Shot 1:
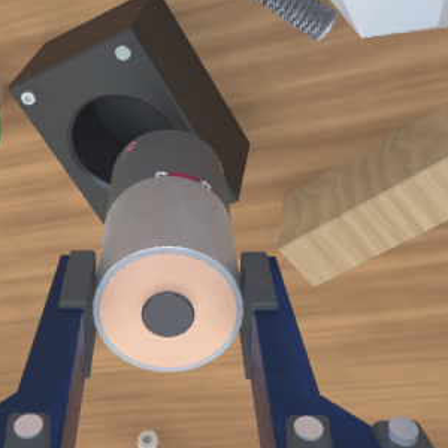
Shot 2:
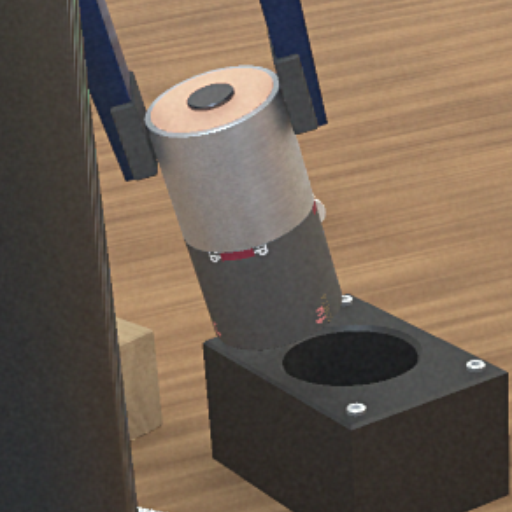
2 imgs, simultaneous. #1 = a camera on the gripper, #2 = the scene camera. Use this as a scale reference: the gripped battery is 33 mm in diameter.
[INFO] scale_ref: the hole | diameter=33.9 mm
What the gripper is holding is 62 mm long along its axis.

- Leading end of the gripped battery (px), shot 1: (168, 180)
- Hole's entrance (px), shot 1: (122, 146)
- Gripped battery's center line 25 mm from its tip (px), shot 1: (168, 225)
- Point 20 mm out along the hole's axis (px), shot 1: (104, 183)
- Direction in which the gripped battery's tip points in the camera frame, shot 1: [0.00, -0.36, 0.93]
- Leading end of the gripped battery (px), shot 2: (278, 312)
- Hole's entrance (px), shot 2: (349, 354)
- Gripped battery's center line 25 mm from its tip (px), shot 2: (252, 228)
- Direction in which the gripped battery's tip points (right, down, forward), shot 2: [0.30, 0.79, 0.53]
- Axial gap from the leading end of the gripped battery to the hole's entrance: 12.2 mm
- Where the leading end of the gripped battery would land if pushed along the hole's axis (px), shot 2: (281, 356)
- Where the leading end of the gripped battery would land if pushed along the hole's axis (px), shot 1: (176, 157)
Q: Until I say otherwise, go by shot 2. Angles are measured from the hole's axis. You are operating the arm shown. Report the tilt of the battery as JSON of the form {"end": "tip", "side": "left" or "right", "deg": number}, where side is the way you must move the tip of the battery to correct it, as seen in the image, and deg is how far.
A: {"end": "tip", "side": "left", "deg": 11}
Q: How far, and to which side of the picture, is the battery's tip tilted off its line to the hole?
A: 11° to the right
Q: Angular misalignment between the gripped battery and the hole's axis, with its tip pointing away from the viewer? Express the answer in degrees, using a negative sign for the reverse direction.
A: 8
